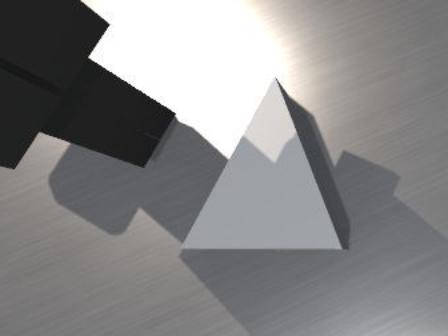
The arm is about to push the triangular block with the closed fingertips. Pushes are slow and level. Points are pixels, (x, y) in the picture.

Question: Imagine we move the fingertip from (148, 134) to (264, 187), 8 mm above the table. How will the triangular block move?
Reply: It slides along with almost no turn.
